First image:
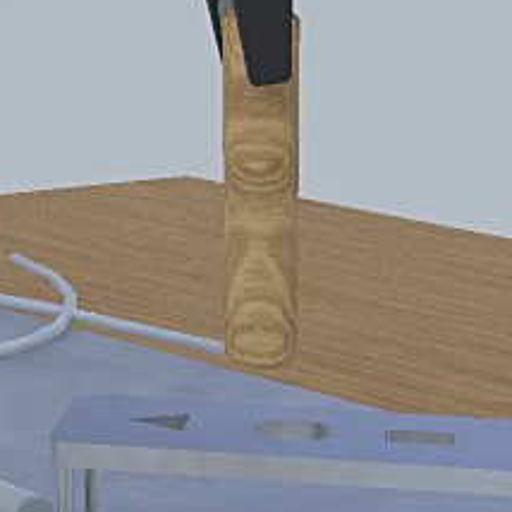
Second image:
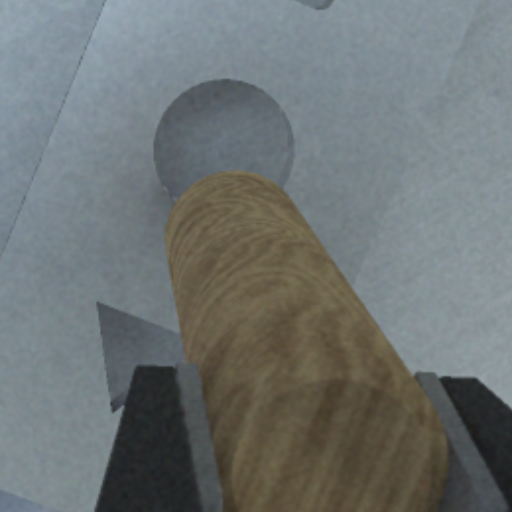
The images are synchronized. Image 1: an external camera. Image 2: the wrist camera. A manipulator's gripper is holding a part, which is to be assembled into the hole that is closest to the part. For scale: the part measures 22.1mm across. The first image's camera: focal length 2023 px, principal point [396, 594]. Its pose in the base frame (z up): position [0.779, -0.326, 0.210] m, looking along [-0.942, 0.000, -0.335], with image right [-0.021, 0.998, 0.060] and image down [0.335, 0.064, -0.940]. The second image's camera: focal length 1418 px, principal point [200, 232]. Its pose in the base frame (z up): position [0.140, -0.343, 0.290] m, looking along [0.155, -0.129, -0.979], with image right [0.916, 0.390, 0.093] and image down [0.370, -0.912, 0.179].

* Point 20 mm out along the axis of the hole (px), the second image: [238, 165]
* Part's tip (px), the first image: [260, 364]
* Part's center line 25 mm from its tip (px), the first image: [260, 281]
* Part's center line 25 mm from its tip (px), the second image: [248, 272]
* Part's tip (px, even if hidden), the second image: [232, 236]
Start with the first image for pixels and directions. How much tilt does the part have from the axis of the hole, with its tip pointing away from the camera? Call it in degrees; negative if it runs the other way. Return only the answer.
-1
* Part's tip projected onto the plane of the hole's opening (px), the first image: [257, 430]
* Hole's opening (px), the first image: [293, 429]
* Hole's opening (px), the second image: [224, 150]
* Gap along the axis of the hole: 20.6 mm
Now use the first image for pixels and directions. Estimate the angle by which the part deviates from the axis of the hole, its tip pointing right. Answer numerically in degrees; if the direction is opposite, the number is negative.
2
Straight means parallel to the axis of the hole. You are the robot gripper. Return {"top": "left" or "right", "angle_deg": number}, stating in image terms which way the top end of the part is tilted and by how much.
{"top": "left", "angle_deg": 2}
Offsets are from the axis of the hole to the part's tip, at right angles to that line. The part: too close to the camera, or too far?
Too close
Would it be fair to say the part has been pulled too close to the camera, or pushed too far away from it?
pulled
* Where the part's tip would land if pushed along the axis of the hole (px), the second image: [219, 214]
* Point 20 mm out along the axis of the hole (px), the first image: [296, 365]
